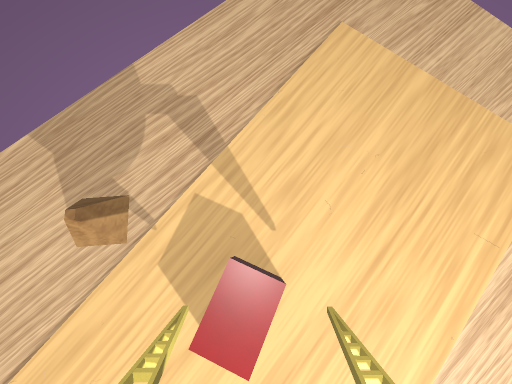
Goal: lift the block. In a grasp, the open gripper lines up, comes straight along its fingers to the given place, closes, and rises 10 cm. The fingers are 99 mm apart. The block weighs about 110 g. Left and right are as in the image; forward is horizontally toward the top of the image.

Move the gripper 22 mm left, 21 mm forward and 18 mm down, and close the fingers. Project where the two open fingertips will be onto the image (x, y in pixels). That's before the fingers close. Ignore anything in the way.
[170, 274] and [291, 275]

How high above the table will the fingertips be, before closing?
25 mm

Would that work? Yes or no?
Yes

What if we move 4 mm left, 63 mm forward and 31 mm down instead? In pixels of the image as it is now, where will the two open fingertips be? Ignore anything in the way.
[198, 223] and [307, 224]

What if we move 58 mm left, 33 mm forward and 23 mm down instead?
[131, 258] and [247, 259]
